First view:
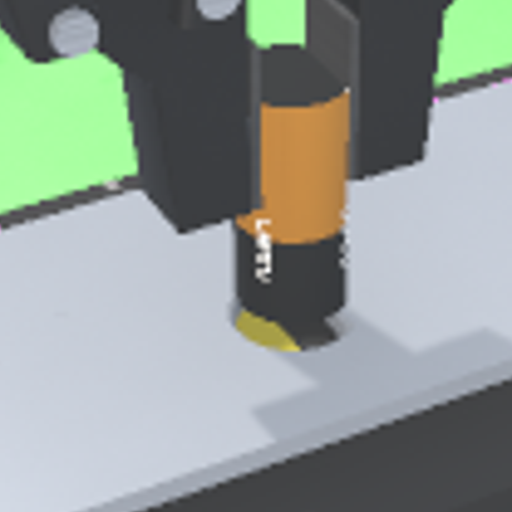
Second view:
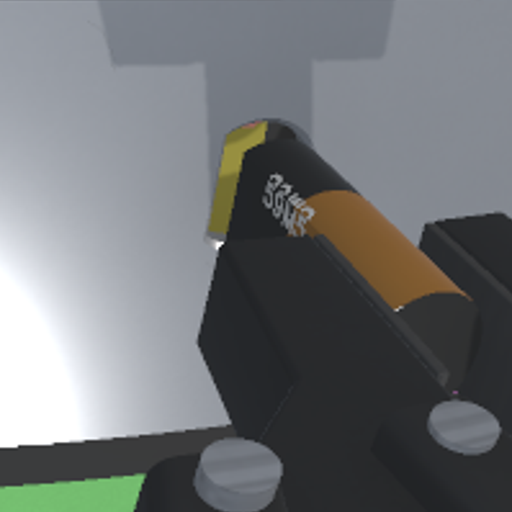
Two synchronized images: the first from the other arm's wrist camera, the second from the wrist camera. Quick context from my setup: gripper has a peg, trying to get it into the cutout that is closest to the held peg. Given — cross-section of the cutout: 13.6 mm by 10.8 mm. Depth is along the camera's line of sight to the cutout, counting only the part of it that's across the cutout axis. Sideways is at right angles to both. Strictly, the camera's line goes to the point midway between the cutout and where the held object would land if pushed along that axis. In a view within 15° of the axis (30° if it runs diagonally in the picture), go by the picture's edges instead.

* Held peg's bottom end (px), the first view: (293, 288)
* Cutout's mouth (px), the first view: (293, 310)
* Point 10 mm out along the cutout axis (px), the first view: (293, 239)
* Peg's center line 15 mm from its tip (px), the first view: (292, 178)
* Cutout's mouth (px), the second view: (254, 187)
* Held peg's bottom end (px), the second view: (267, 201)
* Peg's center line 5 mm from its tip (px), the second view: (289, 225)
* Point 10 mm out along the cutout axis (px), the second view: (297, 235)
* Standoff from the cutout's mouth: 3 mm
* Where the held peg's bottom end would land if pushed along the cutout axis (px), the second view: (254, 187)
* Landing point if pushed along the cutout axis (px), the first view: (293, 310)
